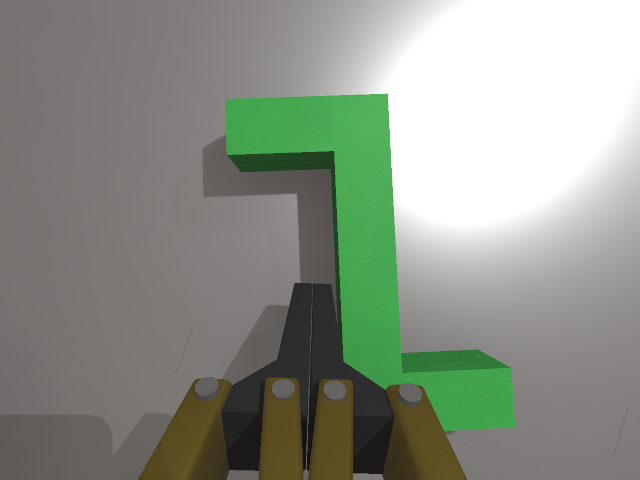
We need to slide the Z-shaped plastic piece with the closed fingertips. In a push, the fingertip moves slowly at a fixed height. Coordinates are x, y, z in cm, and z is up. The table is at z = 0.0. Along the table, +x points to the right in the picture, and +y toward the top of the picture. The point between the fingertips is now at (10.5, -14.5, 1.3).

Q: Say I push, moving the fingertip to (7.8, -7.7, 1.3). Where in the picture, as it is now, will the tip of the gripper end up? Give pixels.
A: (226, 95)

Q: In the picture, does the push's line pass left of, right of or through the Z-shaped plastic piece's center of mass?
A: Left of it

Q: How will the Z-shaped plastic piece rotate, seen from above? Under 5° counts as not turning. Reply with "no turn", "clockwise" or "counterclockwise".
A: clockwise

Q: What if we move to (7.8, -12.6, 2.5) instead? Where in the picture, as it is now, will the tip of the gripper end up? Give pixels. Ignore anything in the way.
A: (215, 247)

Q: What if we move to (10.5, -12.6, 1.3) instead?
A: (310, 246)

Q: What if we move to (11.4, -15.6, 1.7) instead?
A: (340, 347)
